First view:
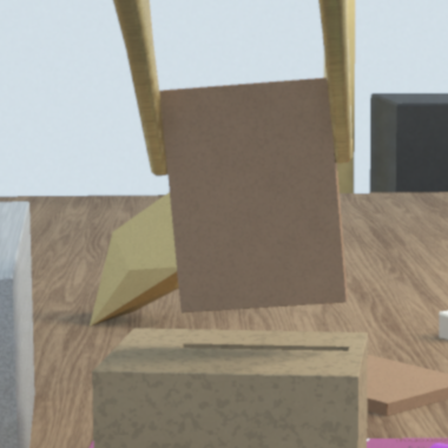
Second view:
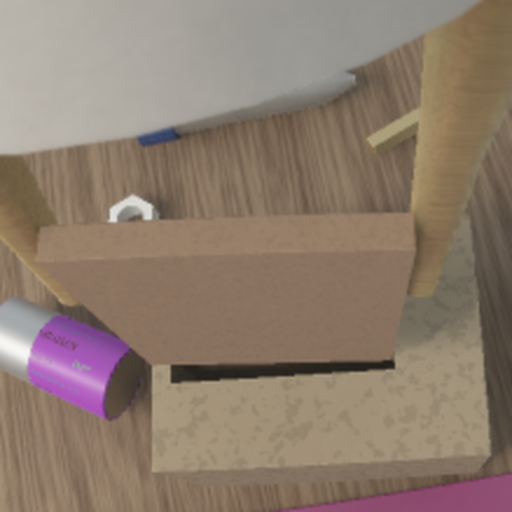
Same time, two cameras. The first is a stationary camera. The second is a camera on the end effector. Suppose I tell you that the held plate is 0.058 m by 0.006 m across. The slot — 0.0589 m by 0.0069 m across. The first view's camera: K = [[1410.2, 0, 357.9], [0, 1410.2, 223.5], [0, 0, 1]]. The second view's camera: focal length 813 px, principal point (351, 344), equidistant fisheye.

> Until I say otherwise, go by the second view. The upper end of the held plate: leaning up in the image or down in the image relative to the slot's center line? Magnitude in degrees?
down, 0.4 degrees
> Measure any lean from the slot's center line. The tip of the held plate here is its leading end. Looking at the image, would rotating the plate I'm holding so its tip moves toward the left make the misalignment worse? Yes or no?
Yes
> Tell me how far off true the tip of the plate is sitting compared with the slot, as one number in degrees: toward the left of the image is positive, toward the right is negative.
5.0°
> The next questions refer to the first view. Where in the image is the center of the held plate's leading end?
(264, 306)
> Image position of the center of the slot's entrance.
(264, 347)
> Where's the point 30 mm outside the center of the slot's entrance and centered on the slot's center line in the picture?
(264, 262)
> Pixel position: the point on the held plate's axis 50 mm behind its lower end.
(251, 163)
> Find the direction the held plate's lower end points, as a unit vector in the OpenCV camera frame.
[0.08, 0.99, 0.13]
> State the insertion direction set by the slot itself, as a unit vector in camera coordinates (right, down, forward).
[-0.01, 0.99, 0.14]
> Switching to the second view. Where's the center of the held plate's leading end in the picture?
(269, 351)
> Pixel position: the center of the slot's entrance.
(279, 363)
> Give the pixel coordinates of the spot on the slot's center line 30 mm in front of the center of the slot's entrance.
(256, 334)
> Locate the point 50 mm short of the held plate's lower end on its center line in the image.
(243, 289)
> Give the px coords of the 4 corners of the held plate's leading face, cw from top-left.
(152, 341), (390, 336), (391, 360), (151, 365)
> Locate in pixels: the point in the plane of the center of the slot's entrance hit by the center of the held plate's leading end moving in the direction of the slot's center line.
(280, 364)
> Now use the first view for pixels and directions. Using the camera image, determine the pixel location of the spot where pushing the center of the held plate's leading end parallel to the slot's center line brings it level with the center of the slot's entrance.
(264, 347)
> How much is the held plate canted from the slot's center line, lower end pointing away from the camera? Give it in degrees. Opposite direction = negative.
-1.2
